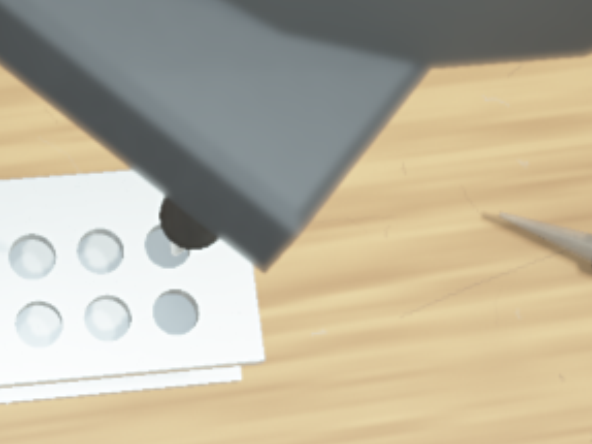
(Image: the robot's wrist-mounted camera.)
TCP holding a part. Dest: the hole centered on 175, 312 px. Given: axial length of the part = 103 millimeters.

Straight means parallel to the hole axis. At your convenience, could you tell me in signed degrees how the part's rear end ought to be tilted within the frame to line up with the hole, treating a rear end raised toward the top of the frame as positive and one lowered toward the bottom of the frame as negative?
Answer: +3°
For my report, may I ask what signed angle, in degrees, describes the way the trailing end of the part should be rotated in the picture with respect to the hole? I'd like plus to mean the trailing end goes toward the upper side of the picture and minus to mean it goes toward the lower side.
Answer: +3°
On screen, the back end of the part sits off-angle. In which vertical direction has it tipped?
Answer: Down
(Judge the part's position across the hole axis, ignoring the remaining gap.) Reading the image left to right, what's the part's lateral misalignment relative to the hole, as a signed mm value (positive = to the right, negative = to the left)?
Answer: -9.4 mm
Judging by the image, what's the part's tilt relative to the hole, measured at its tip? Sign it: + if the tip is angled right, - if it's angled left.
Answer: 2°
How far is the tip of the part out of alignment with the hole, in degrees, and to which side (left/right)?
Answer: 2 degrees, right
